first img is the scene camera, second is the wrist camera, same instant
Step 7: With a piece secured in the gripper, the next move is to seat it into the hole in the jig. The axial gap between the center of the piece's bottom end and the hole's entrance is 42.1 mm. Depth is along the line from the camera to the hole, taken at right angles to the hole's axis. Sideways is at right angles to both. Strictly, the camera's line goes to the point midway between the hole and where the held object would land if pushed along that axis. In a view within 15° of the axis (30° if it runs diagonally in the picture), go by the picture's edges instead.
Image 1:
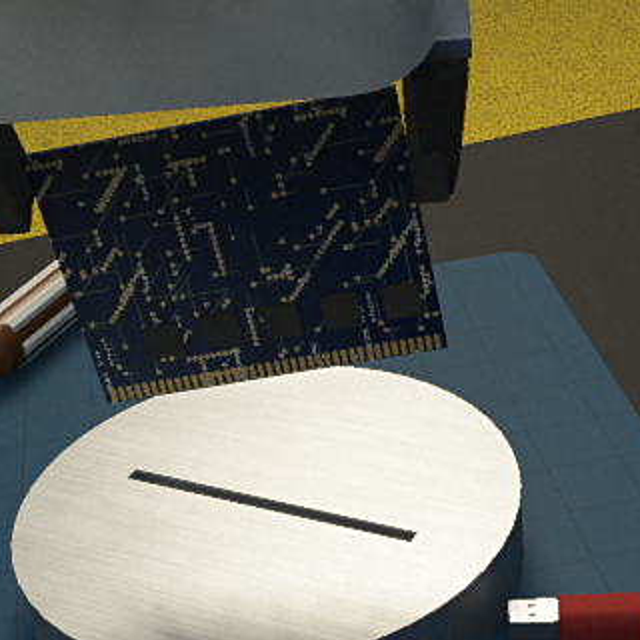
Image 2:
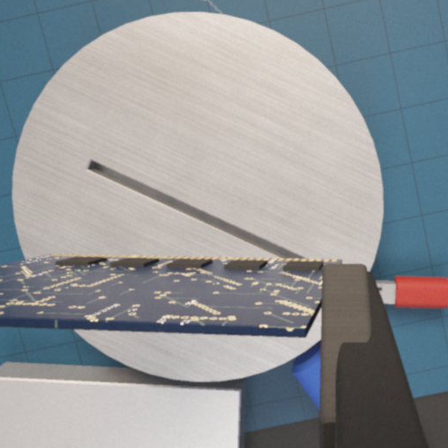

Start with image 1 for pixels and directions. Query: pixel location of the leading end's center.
[275, 375]
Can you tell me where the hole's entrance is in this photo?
[266, 503]
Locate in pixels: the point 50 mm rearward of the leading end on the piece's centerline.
[220, 173]
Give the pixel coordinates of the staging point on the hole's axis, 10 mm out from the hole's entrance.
[260, 472]
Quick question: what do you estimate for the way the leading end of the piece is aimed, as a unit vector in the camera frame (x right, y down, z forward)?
[0.19, 0.83, 0.53]
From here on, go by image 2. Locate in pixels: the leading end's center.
[192, 259]
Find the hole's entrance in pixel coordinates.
[198, 215]
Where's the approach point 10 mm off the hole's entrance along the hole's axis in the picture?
[191, 218]
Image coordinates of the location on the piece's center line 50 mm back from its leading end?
[81, 303]
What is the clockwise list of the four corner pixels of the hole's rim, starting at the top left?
[90, 160], [308, 259], [304, 268], [87, 169]
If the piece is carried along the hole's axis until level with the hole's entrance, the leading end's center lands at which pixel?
[225, 235]
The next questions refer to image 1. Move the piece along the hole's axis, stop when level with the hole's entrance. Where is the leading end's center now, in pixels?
[299, 518]
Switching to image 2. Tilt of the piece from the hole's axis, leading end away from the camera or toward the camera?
toward
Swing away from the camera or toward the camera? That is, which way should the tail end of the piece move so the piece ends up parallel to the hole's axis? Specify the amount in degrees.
toward, 4°
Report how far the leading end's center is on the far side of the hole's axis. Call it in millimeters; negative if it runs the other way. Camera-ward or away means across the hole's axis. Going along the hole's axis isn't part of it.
-4.4
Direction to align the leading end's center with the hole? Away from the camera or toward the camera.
away
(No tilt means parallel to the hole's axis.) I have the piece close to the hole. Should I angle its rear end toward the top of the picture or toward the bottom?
Bottom
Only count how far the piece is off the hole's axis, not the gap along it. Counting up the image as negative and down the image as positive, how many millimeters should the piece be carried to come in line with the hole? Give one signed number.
-10.8 mm
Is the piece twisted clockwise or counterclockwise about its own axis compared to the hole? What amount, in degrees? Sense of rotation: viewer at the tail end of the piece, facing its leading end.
counterclockwise, 25°
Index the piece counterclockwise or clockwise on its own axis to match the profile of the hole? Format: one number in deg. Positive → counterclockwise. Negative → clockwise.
-25
